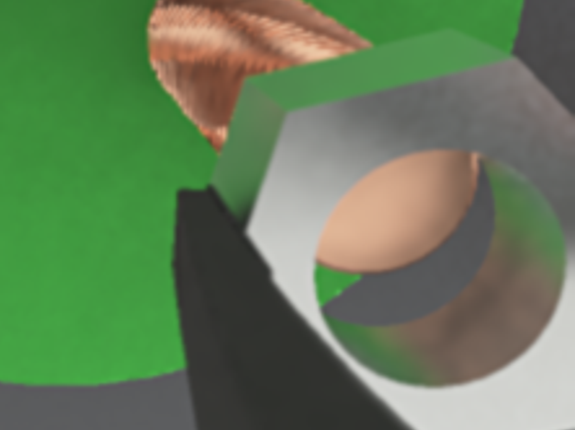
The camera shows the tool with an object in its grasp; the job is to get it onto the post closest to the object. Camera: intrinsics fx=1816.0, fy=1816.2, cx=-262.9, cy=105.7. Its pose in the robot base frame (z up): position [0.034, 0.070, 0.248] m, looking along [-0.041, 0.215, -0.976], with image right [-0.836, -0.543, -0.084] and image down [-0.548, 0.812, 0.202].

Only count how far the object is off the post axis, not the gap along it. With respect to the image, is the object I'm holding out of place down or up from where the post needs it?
down
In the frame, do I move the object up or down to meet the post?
up
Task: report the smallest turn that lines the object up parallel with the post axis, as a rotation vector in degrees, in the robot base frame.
[-1, 0, 0]
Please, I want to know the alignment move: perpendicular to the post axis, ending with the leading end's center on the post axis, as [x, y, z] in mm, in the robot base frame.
[3.0, -2.8, 0.0]
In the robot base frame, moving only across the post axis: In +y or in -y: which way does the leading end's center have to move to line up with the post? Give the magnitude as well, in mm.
-y, 2.8 mm
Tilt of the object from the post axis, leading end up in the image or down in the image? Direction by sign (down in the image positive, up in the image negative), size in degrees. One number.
1
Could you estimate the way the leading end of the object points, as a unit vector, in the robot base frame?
[0.01, 0.03, -1.00]
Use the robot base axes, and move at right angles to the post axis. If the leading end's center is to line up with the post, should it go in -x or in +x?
+x
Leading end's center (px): [381, 219]
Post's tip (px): [371, 176]
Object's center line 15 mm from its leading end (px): [431, 264]
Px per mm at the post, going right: 11.2
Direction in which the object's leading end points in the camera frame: [0.07, -0.18, 0.98]
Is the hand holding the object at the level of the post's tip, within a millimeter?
Yes
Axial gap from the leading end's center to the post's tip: 0.6 mm
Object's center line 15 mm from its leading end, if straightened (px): [428, 267]
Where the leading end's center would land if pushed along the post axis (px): [379, 218]
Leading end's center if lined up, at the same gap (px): [372, 177]
